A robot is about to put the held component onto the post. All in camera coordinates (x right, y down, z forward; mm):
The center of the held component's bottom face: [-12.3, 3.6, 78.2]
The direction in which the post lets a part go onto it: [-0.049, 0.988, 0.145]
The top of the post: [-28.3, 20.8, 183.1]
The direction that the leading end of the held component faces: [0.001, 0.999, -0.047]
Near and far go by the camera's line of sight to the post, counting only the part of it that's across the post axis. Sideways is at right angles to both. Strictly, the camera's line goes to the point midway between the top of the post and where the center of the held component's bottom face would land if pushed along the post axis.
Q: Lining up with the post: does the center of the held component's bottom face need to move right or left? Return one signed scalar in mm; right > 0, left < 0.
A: 0.5
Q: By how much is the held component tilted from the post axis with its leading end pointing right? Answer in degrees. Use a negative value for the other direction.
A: 1.2
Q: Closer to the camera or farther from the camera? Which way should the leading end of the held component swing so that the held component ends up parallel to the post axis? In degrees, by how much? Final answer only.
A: 11.3 deg farther
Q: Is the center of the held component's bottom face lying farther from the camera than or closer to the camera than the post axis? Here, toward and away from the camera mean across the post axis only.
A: Closer
